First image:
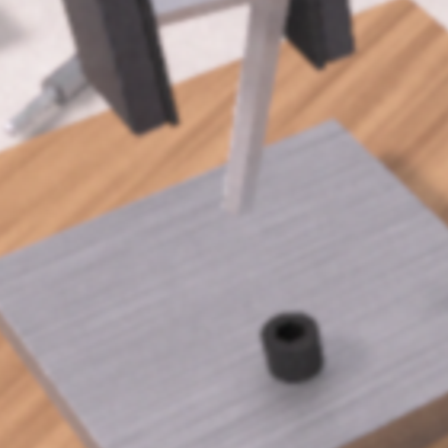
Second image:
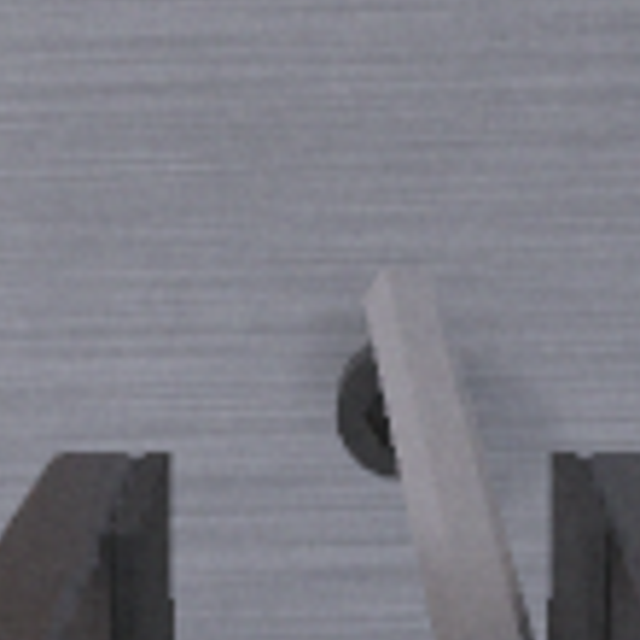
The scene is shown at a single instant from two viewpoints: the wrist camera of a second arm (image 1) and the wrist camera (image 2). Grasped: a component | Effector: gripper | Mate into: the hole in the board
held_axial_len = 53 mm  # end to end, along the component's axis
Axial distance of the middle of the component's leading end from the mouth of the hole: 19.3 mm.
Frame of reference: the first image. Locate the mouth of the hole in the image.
[289, 331]
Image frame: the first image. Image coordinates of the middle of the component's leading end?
[237, 204]
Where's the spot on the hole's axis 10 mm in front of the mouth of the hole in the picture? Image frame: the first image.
[280, 286]
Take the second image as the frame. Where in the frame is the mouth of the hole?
[401, 414]
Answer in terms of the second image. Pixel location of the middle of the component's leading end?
[403, 295]
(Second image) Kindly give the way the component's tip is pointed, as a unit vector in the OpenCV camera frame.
[-0.09, -0.53, 0.85]
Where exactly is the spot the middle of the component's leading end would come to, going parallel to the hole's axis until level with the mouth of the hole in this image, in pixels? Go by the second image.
[399, 264]
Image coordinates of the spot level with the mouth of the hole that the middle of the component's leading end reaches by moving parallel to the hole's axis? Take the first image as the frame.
[256, 294]
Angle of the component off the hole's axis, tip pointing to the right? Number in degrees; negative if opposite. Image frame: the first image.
-12
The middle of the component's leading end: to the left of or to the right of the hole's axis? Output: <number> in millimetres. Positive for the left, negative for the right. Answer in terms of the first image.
4.0
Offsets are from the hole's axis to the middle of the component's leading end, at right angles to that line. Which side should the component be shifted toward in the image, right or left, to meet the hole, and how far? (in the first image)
Right, 4.0 mm
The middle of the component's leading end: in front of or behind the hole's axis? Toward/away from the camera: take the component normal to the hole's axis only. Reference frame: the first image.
behind
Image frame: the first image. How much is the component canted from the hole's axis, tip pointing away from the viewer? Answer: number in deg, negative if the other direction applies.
17
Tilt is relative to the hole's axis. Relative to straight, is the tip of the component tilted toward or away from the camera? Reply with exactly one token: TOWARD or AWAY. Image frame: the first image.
AWAY
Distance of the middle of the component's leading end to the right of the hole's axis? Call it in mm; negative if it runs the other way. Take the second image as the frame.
-0.2
